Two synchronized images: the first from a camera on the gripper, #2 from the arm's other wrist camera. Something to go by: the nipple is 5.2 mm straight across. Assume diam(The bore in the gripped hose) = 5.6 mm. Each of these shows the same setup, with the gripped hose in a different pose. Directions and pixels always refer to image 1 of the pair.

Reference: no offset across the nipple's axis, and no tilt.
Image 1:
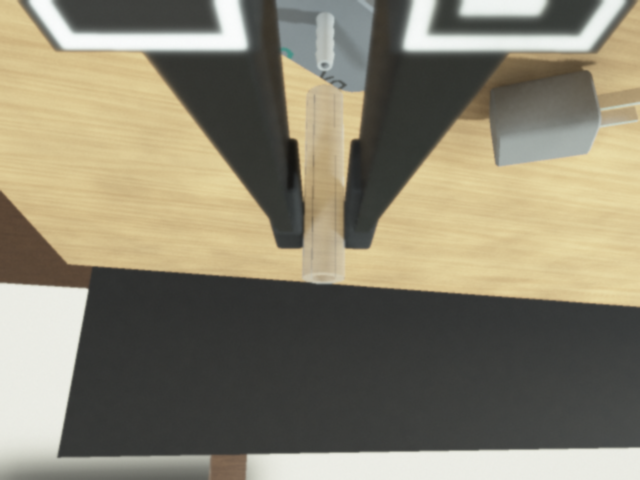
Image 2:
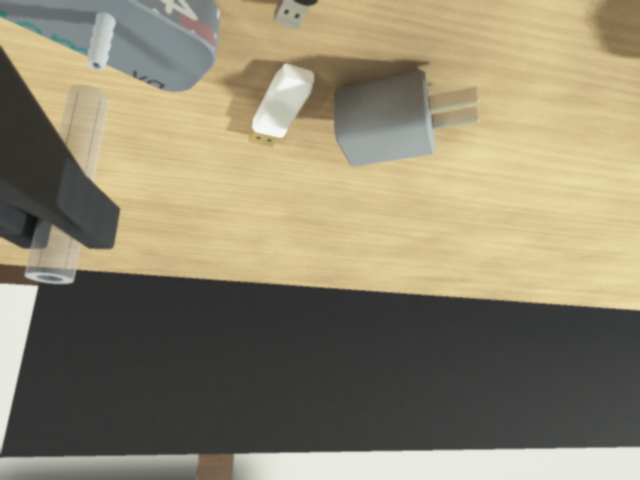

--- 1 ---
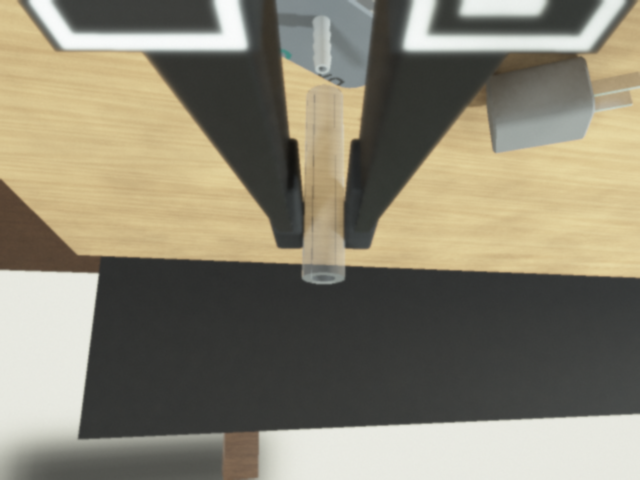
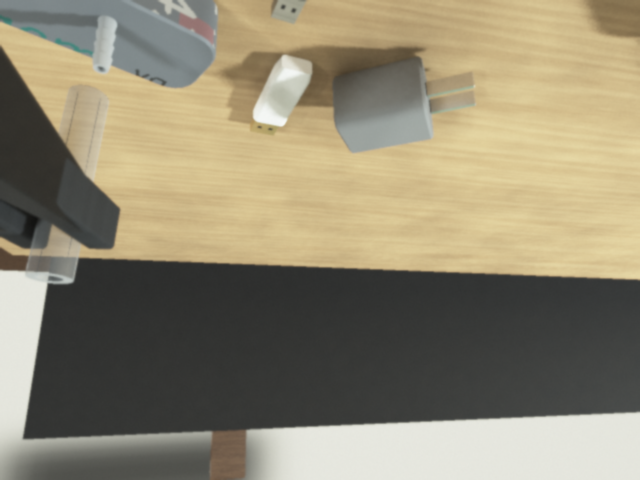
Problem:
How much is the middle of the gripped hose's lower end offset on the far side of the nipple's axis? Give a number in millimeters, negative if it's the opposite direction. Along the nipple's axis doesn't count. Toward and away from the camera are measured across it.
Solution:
-4.3

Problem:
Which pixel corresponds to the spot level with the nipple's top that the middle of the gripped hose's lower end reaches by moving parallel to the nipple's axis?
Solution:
(323, 59)

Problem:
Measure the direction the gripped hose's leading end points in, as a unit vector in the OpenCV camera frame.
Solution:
[0.01, -0.94, 0.34]

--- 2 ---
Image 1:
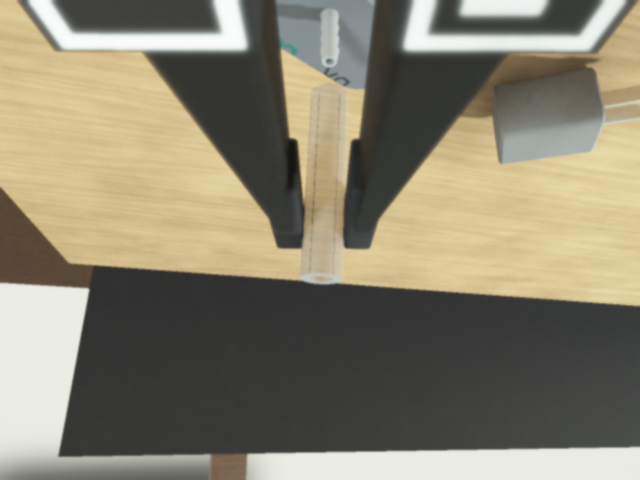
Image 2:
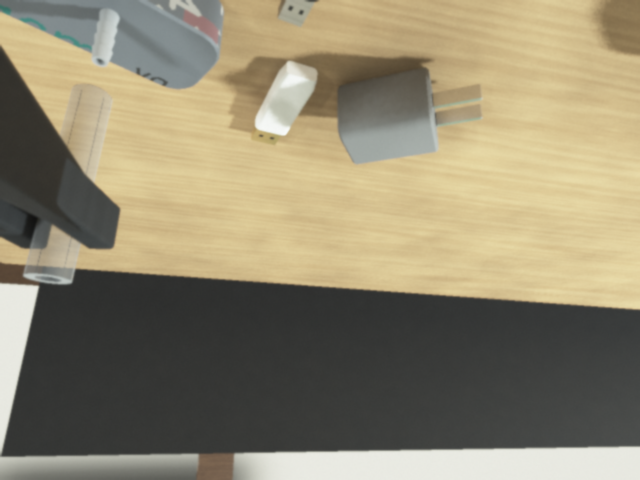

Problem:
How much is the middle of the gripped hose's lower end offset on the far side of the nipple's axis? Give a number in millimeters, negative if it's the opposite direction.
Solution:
0.0

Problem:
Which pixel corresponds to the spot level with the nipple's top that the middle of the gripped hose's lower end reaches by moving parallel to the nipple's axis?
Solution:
(329, 61)

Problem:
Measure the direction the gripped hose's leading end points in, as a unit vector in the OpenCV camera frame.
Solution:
[0.04, -0.95, 0.32]

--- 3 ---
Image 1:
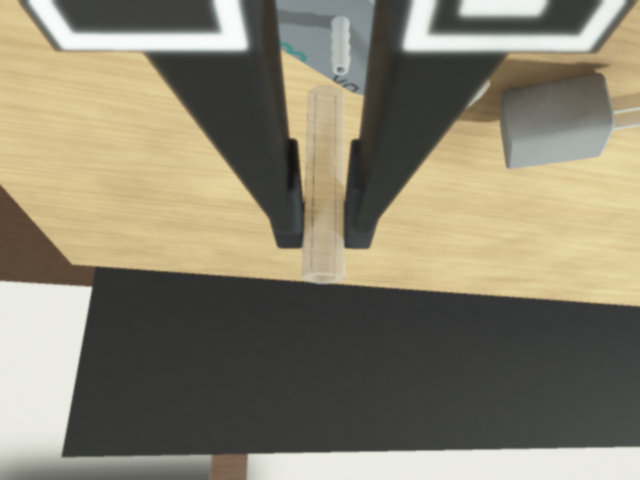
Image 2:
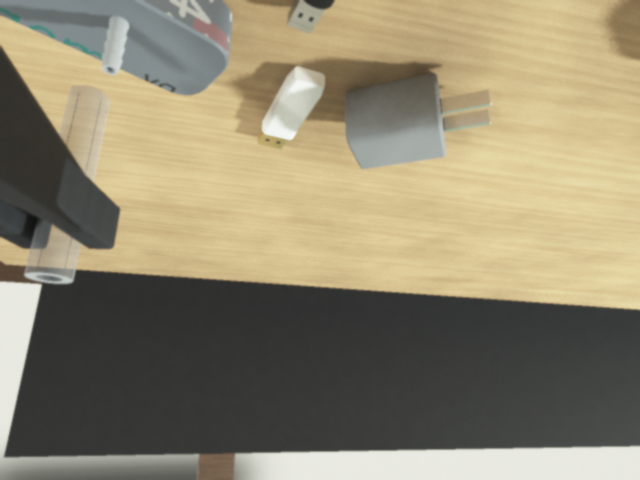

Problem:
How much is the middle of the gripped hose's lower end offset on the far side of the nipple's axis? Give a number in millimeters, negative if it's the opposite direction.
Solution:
0.2

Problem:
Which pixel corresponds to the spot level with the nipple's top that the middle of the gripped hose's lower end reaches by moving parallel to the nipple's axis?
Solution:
(325, 70)

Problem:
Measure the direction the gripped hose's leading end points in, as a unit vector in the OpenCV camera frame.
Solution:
[0.02, -0.94, 0.34]

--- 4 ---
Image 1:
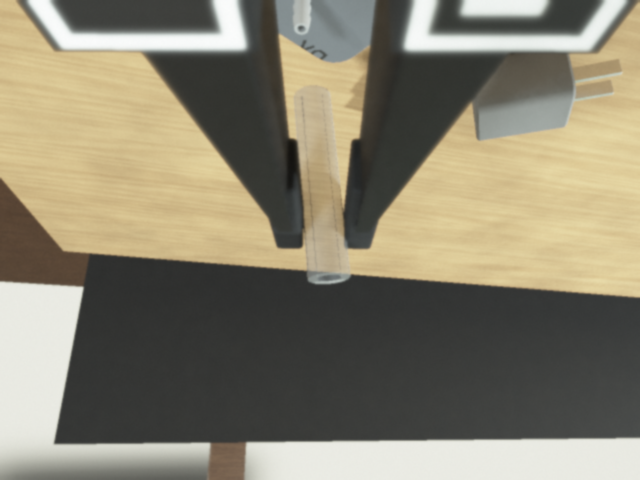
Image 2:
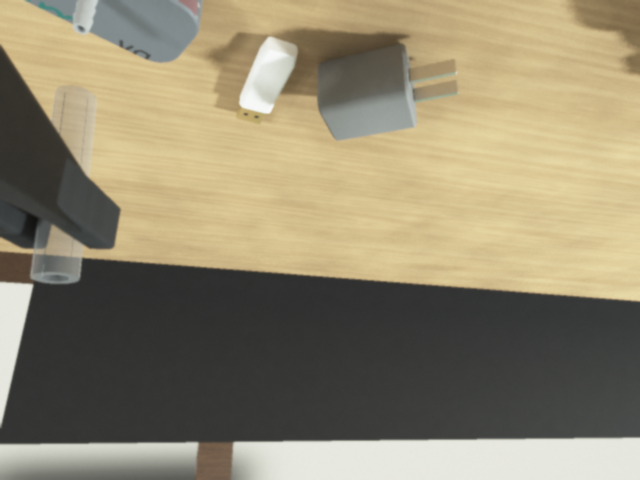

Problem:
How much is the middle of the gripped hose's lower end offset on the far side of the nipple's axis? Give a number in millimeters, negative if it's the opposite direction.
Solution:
-0.4

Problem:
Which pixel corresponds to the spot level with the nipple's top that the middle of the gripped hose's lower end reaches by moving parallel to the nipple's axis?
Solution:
(313, 28)

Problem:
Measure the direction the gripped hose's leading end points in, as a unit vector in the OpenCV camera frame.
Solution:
[-0.09, -0.94, 0.34]
